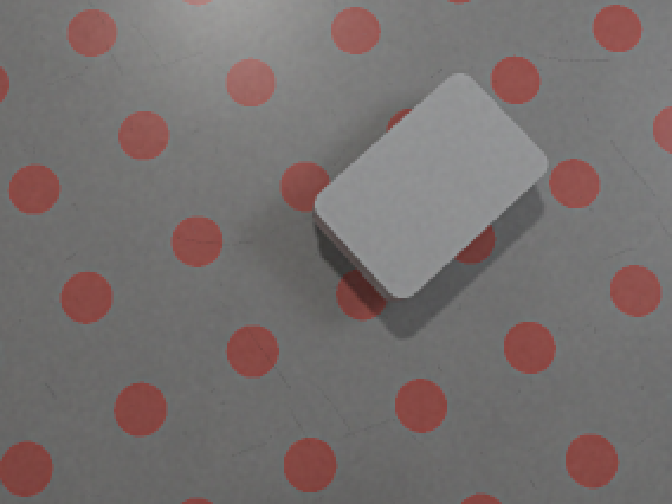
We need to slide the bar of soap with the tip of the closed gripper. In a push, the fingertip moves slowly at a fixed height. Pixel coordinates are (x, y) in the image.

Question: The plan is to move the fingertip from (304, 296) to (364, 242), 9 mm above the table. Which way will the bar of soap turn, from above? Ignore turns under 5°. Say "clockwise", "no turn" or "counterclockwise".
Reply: no turn
